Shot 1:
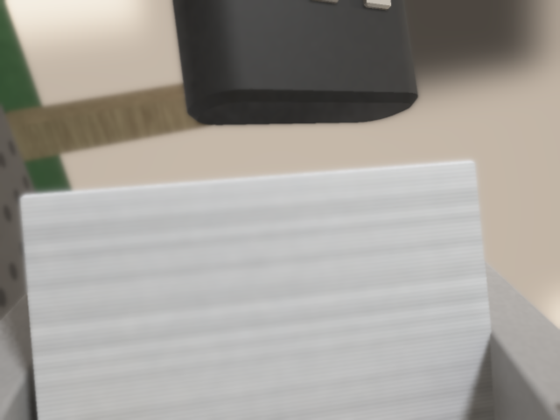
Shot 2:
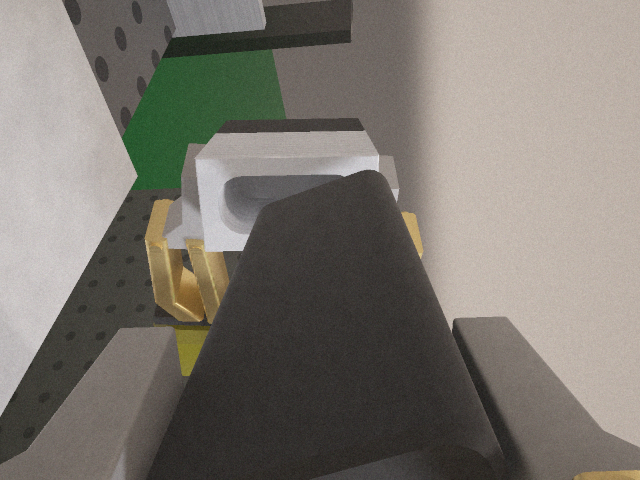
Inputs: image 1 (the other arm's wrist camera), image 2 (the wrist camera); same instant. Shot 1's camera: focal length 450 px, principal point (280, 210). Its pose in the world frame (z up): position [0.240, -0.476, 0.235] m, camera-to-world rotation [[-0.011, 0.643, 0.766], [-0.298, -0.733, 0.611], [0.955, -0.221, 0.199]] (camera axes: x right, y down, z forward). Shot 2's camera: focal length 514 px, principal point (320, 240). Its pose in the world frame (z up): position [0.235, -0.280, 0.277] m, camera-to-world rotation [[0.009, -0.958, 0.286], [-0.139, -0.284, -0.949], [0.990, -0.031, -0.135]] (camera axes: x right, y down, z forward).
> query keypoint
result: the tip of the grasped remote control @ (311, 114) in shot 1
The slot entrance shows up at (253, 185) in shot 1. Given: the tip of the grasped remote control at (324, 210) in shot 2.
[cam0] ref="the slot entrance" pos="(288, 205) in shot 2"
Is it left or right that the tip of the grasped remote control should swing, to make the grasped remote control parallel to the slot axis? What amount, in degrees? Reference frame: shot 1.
3° left

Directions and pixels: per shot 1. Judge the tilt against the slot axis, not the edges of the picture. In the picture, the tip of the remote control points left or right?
right

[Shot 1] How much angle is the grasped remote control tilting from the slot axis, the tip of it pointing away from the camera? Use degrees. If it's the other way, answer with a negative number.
-1

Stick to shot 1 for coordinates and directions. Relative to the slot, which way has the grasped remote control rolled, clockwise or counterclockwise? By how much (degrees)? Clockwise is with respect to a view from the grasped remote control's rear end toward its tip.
20° counterclockwise

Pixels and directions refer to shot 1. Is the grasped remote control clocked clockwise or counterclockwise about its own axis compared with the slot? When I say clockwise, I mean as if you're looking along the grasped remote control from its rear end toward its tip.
counterclockwise

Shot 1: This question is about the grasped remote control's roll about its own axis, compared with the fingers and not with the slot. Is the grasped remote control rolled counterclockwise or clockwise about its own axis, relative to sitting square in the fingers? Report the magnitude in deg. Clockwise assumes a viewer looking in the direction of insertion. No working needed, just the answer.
19° counterclockwise

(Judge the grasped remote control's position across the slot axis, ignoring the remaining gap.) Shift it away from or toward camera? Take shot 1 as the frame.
Toward

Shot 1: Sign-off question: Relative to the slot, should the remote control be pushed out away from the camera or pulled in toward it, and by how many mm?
In toward the camera, 4 mm
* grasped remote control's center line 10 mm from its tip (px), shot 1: (303, 54)
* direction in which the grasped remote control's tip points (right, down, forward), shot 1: [0.14, 0.99, -0.04]
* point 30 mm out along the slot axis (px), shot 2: (285, 241)
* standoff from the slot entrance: 11 mm
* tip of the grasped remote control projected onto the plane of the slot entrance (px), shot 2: (322, 198)
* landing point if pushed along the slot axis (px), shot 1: (317, 181)

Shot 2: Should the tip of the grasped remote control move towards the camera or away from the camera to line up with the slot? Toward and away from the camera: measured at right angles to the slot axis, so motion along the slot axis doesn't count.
away
